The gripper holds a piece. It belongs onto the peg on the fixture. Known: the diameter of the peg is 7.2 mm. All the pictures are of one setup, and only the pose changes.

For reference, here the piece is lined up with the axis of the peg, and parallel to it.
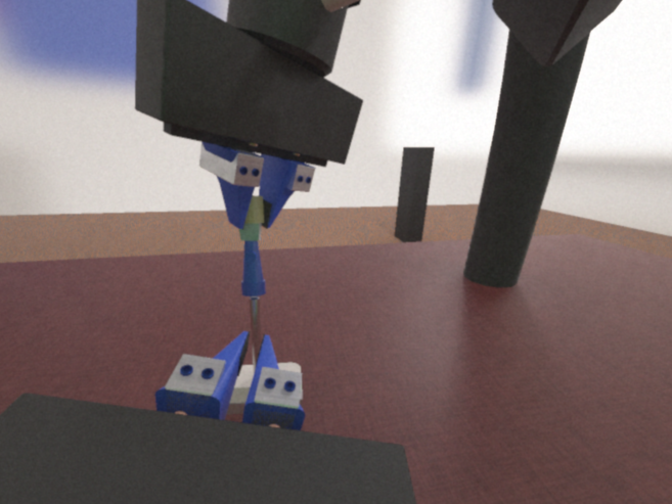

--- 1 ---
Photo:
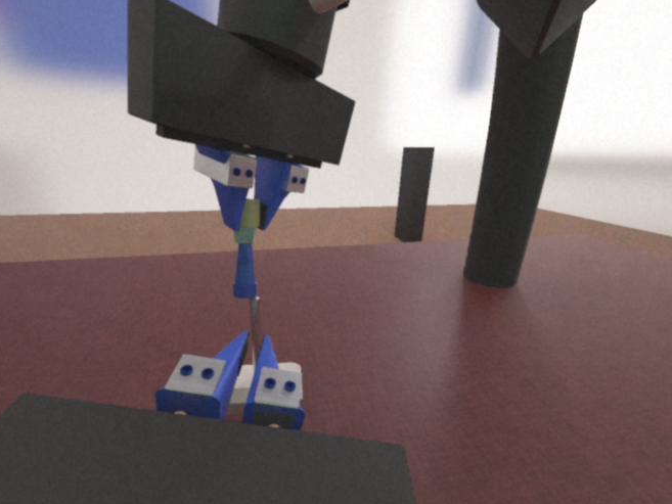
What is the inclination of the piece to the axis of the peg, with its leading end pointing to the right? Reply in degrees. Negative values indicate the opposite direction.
-4

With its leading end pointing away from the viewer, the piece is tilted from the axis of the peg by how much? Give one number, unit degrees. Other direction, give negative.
2

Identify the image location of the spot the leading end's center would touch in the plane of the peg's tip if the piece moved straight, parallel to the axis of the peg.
(244, 296)

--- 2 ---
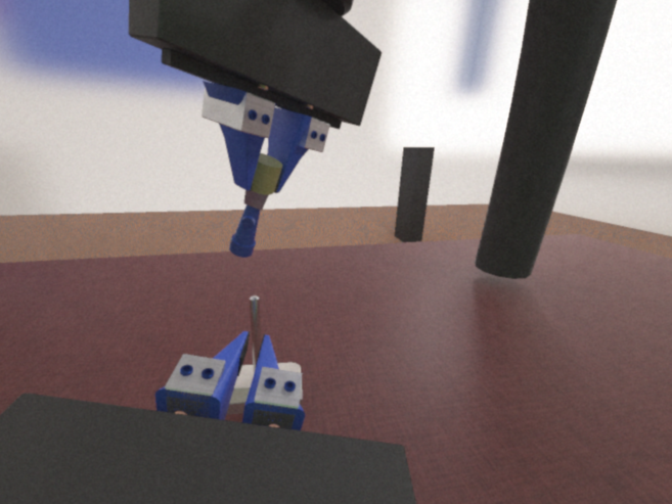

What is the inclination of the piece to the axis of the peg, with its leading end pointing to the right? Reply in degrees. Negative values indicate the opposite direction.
-16

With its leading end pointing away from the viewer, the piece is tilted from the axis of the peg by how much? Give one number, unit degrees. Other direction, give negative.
31

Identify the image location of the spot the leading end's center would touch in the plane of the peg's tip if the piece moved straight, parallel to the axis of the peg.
(243, 295)

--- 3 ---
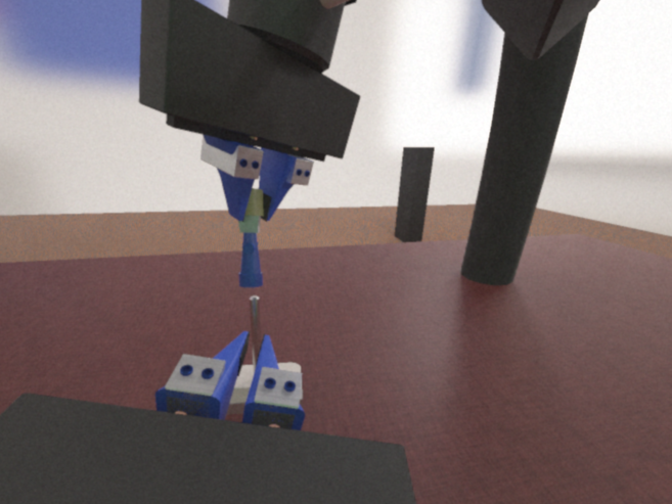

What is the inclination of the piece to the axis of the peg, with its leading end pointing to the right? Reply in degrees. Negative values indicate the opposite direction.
-2

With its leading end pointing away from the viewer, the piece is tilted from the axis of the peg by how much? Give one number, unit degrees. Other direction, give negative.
-1

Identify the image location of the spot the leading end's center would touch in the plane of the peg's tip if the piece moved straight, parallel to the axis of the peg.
(251, 295)

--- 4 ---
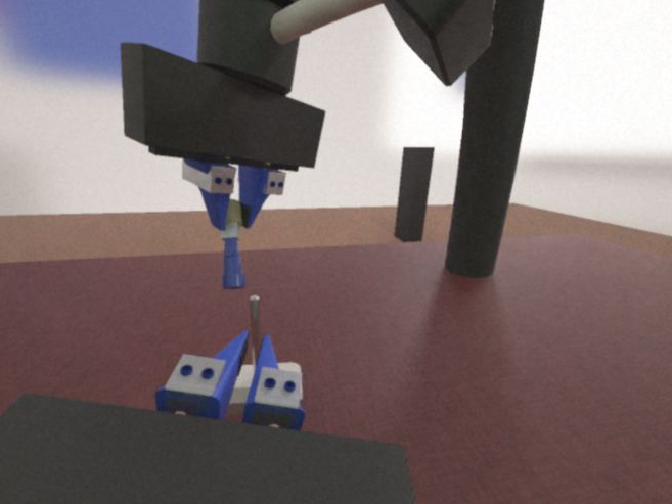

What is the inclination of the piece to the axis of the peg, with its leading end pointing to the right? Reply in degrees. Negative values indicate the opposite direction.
1

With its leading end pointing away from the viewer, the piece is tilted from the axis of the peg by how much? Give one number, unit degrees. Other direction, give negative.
-19

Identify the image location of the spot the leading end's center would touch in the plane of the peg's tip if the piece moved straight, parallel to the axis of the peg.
(234, 292)
